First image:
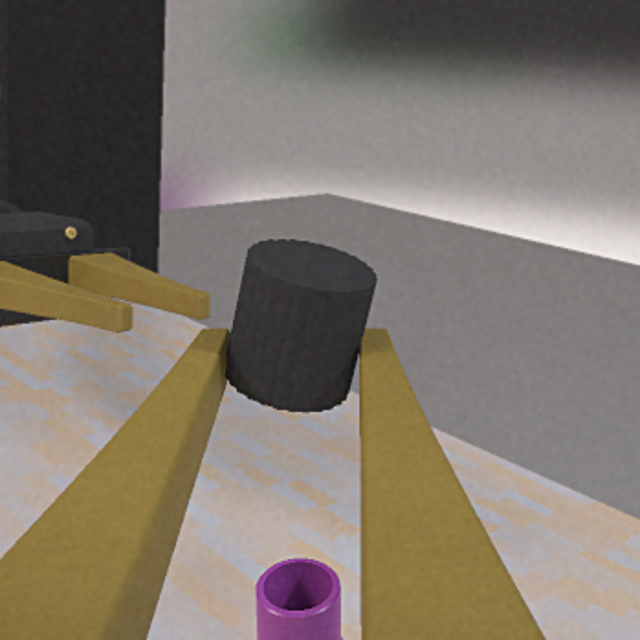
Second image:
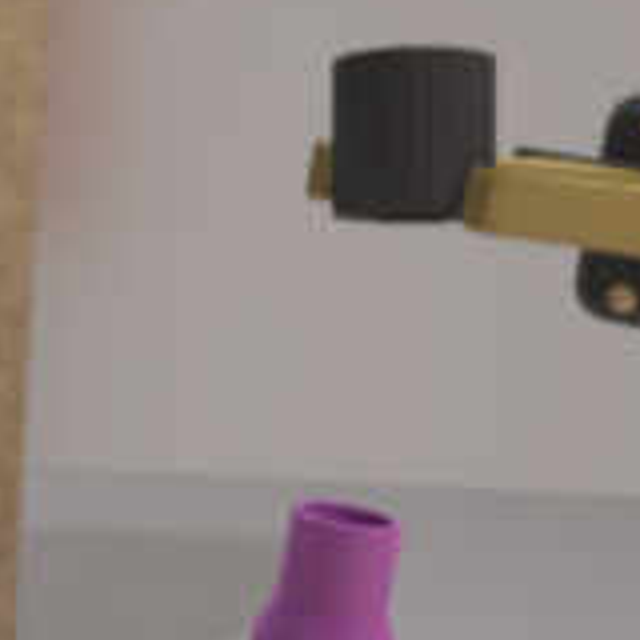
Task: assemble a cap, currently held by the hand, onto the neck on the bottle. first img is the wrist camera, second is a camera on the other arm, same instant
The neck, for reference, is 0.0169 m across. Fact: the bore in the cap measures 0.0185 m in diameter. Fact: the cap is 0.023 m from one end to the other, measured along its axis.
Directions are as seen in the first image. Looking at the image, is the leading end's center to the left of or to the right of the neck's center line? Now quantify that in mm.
1 mm left
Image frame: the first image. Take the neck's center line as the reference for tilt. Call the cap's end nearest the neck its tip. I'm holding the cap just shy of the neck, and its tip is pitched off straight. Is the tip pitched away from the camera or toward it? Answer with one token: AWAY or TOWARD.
AWAY
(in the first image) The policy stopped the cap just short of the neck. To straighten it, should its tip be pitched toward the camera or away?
Its tip should be pitched toward the camera.
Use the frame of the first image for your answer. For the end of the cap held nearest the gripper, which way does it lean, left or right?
right
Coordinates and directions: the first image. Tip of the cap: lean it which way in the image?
Right
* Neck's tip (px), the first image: (298, 585)
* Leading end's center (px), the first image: (286, 378)
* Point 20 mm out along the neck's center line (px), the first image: (296, 497)
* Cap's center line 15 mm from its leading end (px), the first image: (303, 304)
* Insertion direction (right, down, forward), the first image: [0.00, 0.97, 0.25]
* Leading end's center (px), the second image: (413, 216)
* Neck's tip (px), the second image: (347, 514)
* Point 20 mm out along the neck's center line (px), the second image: (372, 384)
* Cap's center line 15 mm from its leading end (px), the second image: (413, 114)
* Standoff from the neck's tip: 45 mm
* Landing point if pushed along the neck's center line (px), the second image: (357, 516)
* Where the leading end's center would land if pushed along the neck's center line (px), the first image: (291, 588)
